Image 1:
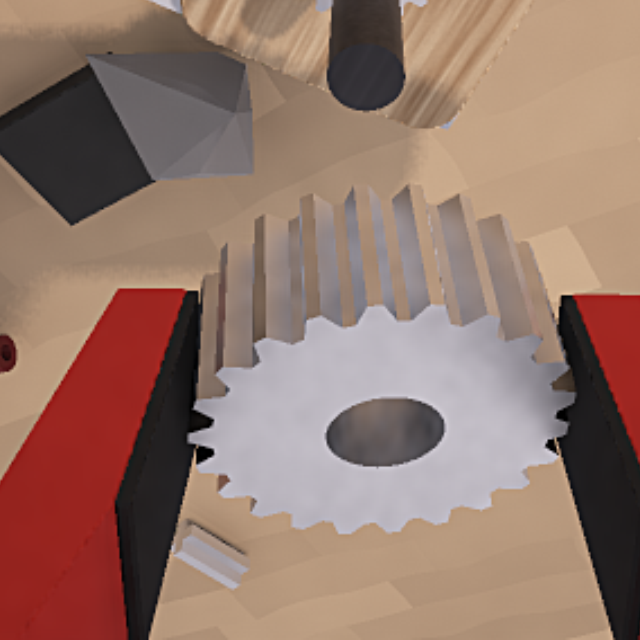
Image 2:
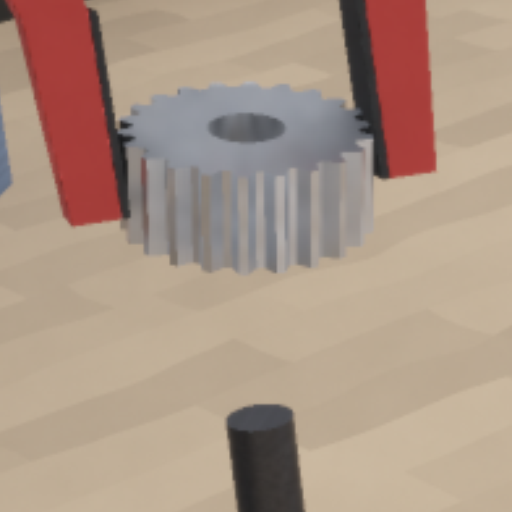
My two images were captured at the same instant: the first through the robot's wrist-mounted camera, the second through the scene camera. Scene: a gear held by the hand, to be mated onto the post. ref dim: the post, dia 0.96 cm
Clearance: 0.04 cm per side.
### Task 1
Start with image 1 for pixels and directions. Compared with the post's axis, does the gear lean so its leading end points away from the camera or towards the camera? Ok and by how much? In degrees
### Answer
towards, 5°

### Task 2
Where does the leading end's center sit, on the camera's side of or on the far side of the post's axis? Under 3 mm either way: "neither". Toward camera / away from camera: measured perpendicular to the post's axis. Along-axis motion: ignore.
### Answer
far side
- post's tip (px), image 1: (366, 78)
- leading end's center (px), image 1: (371, 310)
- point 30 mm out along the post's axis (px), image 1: (365, 238)
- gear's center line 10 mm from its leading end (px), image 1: (381, 397)
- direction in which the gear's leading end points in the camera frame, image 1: [-0.08, -0.61, 0.79]
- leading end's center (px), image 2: (247, 222)
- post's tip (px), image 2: (259, 417)
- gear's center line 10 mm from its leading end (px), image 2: (246, 153)
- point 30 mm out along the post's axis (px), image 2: (234, 217)
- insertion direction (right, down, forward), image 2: [0.04, 0.91, 0.42]
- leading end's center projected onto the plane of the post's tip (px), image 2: (274, 437)
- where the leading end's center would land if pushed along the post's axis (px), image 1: (370, 130)

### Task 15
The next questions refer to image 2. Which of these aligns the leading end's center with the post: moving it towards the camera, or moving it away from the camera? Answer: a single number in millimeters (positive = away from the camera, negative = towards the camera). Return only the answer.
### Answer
+7.6

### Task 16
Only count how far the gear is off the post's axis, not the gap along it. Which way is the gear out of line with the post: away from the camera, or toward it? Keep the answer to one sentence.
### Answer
It is out of line toward the camera.

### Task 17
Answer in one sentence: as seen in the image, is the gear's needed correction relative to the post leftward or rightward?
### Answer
Its needed correction is leftward.

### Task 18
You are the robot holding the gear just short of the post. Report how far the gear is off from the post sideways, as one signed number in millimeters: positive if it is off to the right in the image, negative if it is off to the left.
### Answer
+1.7 mm
